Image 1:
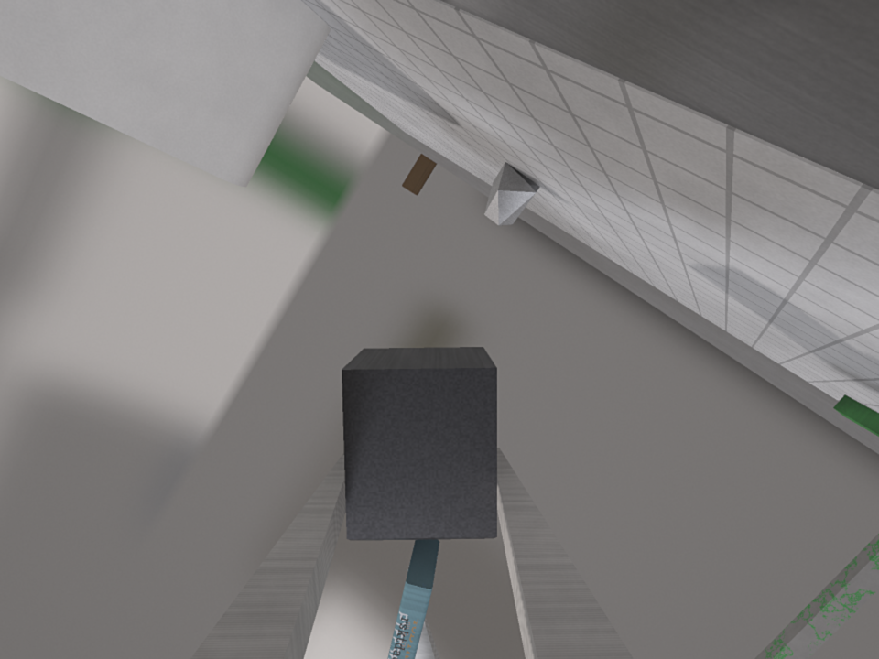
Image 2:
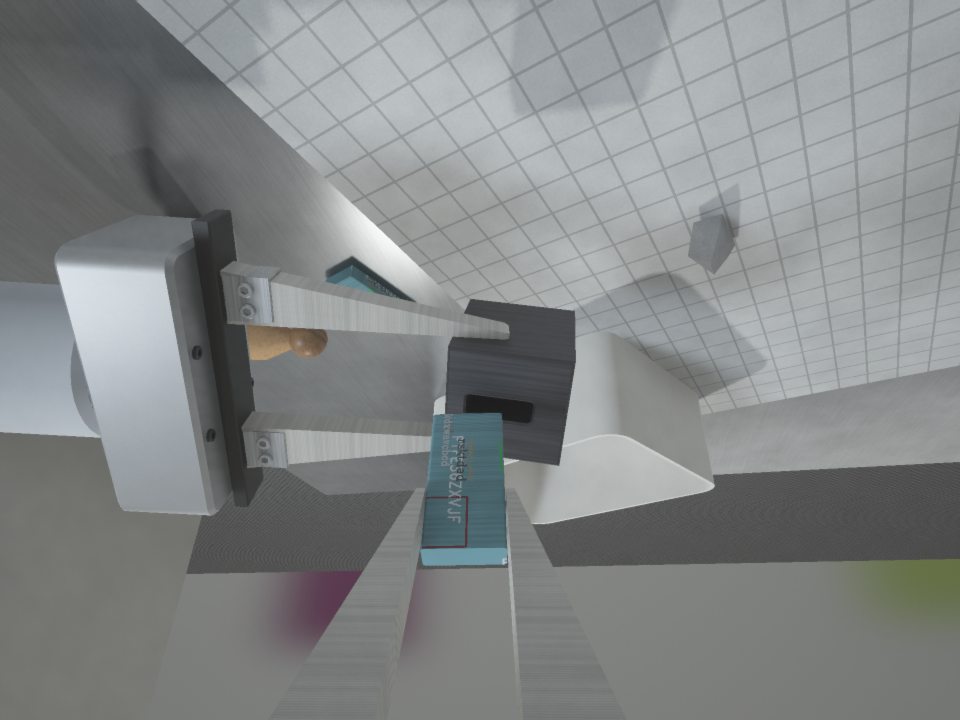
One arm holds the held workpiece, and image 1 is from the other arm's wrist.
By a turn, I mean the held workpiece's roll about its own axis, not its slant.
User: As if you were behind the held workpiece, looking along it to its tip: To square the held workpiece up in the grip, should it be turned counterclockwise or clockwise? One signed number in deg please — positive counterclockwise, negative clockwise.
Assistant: -2
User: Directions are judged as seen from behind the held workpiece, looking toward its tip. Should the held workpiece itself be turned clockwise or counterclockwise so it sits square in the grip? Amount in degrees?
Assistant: clockwise, 2°
